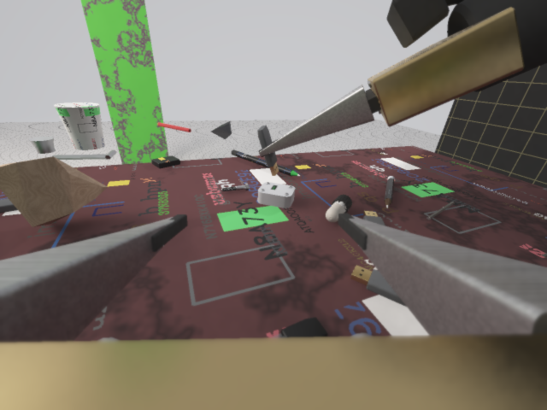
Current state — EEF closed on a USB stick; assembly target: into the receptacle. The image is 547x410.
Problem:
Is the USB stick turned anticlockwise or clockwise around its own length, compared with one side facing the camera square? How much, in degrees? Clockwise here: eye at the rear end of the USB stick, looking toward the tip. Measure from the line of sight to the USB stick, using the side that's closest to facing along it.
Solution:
Hard to tell from this view: probably between 37.0° clockwise and 7.0° anticlockwise. I'd look again from closer, or from another side.
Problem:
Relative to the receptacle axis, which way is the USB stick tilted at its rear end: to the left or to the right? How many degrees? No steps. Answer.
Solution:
18.5° left
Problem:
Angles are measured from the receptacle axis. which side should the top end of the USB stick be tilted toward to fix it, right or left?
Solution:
right
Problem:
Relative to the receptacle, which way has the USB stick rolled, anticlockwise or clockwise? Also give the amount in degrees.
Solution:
Can't tell exactly from this view: somewhere between 14.0° clockwise and 30.0° anticlockwise. A closer look or another angle would help.
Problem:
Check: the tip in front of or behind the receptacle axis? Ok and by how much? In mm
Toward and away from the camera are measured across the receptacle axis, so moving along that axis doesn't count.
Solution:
Can't tell exactly from this view: somewhere between 3.0 mm in front and 9.0 mm behind. A closer look or another angle would help.
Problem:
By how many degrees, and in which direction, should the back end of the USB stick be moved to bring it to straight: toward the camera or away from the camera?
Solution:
4.7°, away from the camera
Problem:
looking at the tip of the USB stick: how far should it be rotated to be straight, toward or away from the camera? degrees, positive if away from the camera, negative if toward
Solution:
-4.7°
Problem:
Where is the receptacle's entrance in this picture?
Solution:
(274, 187)
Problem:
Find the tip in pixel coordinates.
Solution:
(275, 173)
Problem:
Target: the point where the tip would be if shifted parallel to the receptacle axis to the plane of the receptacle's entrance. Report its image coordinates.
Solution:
(274, 185)
